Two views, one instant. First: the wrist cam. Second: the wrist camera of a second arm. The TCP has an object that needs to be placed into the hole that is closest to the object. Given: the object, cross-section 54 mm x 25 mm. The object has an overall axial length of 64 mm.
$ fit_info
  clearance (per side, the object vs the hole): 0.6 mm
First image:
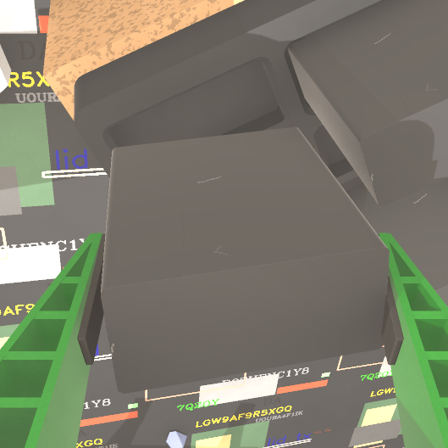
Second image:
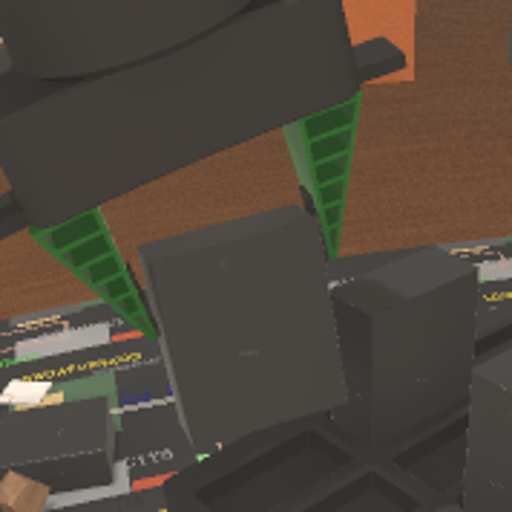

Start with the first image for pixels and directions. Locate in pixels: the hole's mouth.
(200, 127)

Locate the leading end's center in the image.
(210, 176)

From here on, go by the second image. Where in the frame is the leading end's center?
(262, 411)

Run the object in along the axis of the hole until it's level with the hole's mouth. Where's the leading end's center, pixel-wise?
(268, 473)

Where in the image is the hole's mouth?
(274, 471)

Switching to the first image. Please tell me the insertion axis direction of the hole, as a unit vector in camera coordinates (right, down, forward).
[-0.24, -0.53, 0.81]

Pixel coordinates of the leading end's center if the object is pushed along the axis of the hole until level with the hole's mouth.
(194, 128)

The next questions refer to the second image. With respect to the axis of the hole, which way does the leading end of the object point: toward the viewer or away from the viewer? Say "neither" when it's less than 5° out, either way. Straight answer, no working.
toward

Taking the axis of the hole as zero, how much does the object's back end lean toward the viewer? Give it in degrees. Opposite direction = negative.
-10

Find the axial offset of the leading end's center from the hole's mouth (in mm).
27.1 mm

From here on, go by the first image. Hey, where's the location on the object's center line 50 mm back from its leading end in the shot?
(240, 277)

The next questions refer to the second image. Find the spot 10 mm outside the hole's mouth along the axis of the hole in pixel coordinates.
(272, 449)

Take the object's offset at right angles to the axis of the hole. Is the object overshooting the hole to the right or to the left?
left

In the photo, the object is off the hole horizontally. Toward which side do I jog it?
The right side

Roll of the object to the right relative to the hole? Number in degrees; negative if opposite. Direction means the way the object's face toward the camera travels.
-20

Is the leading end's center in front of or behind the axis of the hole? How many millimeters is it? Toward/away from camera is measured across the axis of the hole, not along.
in front, 0.6 mm
